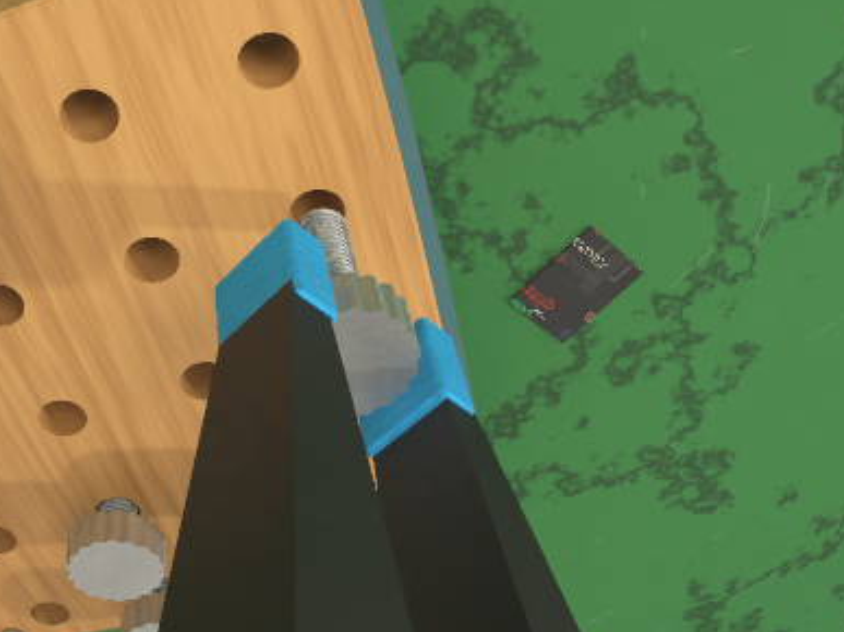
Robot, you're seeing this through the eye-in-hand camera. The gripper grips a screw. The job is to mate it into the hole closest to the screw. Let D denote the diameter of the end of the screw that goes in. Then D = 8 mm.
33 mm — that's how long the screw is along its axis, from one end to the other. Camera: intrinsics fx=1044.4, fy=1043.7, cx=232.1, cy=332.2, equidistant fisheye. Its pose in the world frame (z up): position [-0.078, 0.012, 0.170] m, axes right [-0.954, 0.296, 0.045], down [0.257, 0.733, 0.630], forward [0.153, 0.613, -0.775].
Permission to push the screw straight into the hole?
Yes. It's lined up and straight, so push it straight in.
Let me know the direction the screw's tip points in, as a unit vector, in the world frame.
[0.00, 0.00, -1.00]
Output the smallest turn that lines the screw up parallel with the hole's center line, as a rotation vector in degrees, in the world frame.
[0, 0, 0]
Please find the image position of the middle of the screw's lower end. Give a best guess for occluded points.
(321, 228)
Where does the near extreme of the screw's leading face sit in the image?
(317, 208)
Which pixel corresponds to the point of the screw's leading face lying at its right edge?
(345, 223)
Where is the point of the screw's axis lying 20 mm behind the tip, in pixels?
(337, 306)
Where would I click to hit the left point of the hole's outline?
(289, 219)
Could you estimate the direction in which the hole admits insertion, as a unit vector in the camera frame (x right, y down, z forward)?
[-0.05, -0.63, 0.78]
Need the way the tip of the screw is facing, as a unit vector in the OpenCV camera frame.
[-0.04, -0.63, 0.78]
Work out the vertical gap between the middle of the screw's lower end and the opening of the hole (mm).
4.1
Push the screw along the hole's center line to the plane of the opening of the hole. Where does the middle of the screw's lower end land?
(318, 214)
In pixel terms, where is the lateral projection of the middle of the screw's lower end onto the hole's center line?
(320, 227)
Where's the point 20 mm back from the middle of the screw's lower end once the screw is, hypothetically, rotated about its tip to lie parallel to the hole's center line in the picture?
(337, 306)
